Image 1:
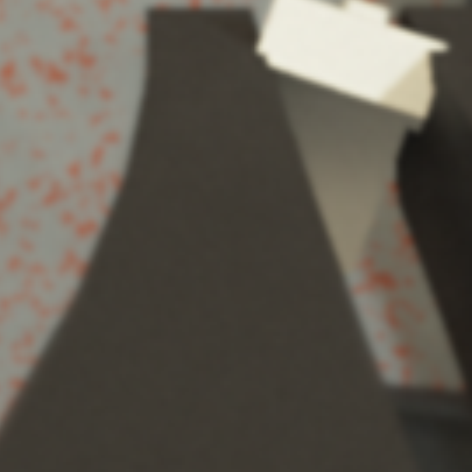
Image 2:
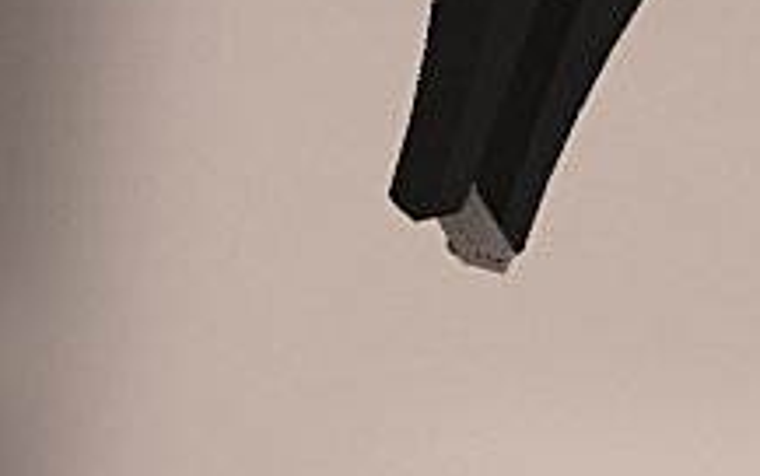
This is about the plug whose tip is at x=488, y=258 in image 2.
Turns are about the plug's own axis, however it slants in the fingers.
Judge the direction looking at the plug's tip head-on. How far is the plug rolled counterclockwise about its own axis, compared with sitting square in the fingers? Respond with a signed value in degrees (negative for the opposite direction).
+21
